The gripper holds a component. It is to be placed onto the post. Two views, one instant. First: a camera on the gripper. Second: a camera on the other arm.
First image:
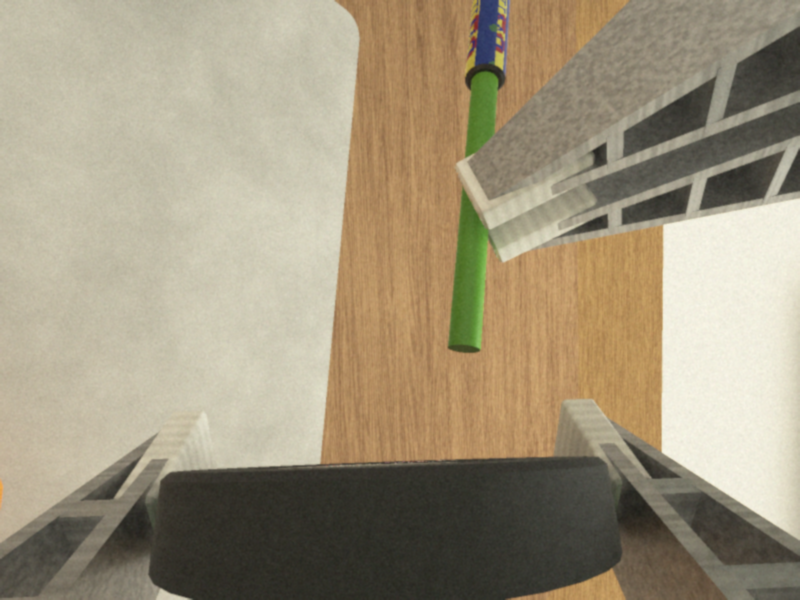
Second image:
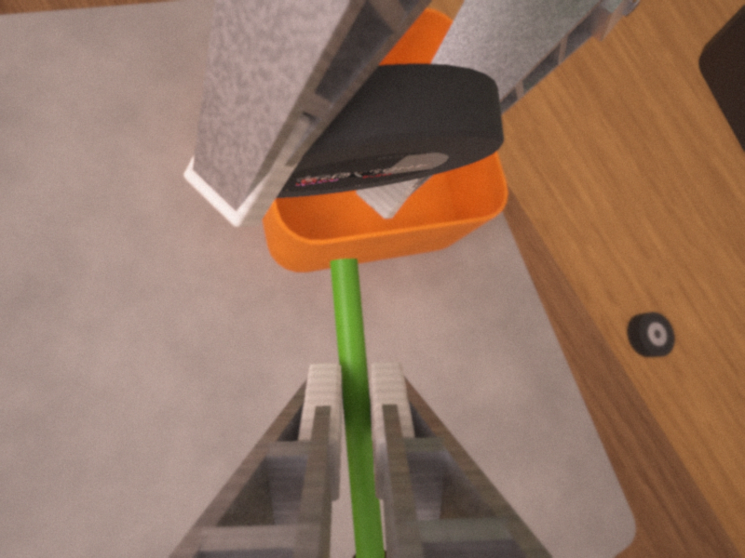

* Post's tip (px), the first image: [464, 348]
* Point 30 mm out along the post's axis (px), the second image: [329, 96]
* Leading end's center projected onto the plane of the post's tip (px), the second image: [368, 261]
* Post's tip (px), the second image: [343, 260]
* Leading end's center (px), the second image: [360, 174]
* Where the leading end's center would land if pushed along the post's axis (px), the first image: [402, 339]
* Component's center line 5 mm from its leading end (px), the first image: [388, 502]
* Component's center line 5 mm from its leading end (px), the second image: [356, 149]
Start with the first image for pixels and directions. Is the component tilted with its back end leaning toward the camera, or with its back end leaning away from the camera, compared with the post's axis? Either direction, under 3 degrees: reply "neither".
neither
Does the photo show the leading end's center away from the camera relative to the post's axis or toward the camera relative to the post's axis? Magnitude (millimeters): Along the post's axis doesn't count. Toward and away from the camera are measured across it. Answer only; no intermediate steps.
Toward, 1.5 mm
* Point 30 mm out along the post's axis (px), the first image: [446, 572]
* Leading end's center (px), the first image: [387, 463]
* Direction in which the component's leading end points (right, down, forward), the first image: [-0.03, -0.94, 0.33]
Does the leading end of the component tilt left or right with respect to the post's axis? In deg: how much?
Left, 9 degrees
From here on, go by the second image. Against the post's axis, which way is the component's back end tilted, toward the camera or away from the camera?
Toward
